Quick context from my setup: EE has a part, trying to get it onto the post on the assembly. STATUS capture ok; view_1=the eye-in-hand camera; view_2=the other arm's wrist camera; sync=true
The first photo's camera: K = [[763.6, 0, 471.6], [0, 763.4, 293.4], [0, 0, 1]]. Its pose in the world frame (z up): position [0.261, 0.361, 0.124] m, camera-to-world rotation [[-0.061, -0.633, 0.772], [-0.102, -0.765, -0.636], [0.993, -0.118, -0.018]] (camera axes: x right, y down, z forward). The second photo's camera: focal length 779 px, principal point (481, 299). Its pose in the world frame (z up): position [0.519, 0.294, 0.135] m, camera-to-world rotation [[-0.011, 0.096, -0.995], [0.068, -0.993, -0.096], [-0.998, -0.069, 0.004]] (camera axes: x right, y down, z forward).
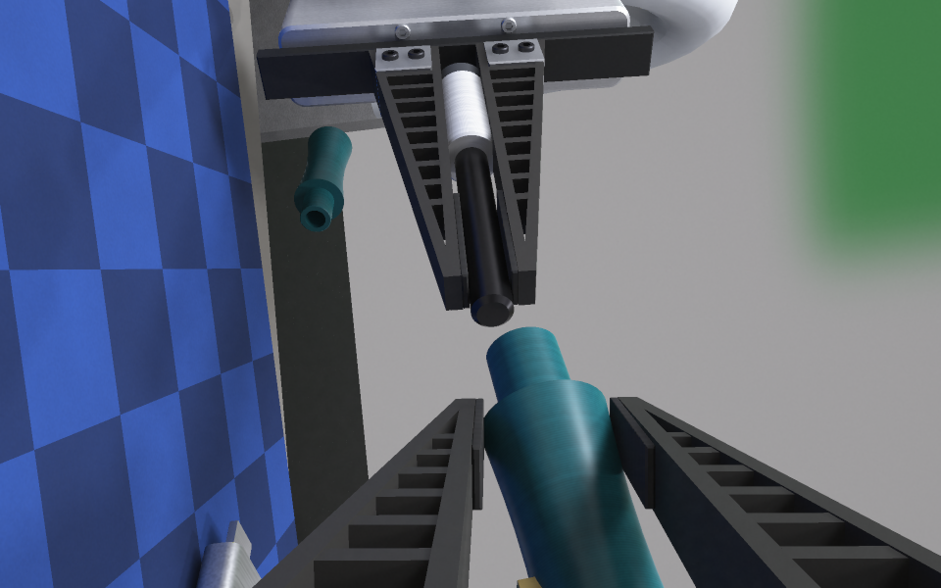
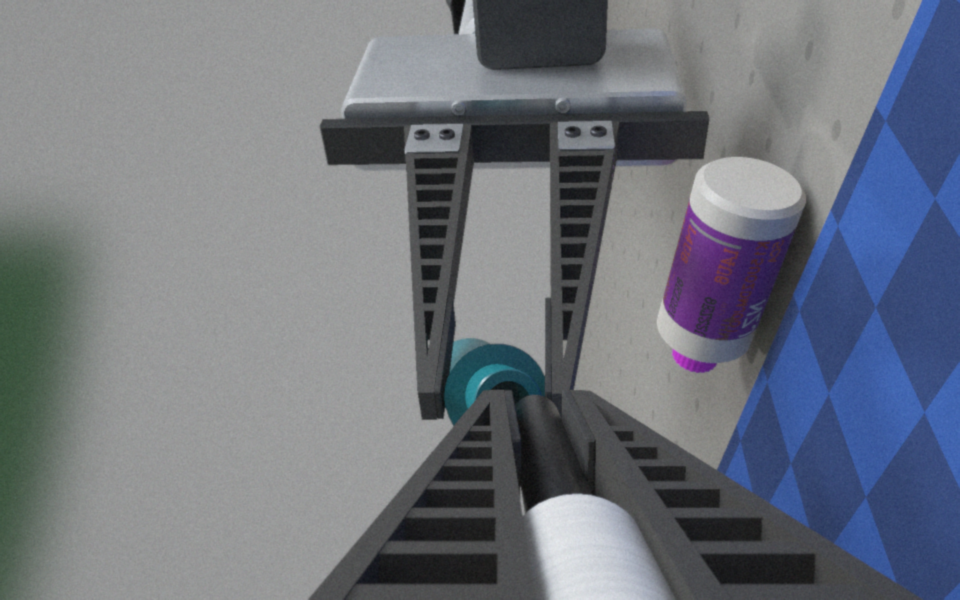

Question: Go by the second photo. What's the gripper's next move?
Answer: Tilt the part's rear end 7 deg to the right and 7 deg toward the top of the picture, pivoting on its leading end. Shift the part 4.5 mm to the right. Then slide it straight on.
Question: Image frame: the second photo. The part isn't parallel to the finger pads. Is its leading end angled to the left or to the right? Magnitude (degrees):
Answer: right, 12 deg
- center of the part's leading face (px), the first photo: (521, 350)
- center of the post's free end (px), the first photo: (492, 314)
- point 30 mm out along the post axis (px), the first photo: (509, 428)
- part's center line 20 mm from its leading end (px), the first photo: (548, 437)
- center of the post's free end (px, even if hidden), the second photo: (534, 417)
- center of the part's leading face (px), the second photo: (508, 403)
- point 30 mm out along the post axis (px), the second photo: (525, 384)
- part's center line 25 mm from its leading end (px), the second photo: (491, 392)
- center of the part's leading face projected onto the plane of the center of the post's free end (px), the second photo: (510, 417)
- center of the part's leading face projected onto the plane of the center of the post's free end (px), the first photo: (514, 313)
